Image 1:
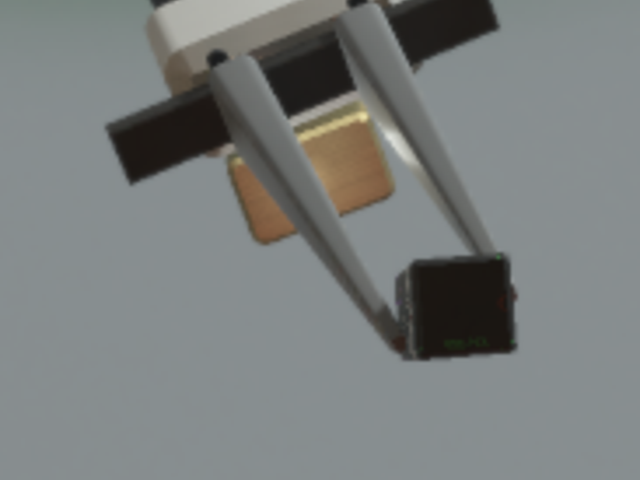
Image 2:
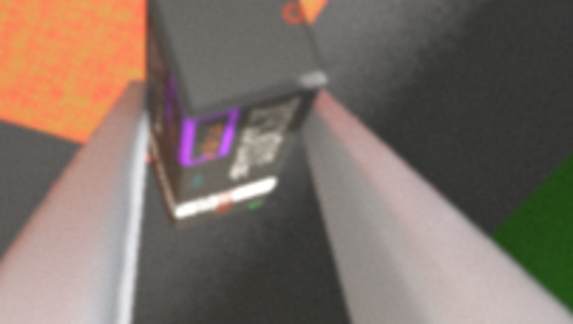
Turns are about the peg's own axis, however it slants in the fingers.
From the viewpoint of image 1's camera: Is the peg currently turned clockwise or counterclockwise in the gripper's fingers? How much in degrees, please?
Clockwise, 19°
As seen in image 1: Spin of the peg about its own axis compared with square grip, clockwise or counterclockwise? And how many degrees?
Clockwise, 19°
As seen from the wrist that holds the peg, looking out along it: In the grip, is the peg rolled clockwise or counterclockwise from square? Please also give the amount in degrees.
Counterclockwise, 19°
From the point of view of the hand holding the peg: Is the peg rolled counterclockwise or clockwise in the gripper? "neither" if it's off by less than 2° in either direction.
Counterclockwise
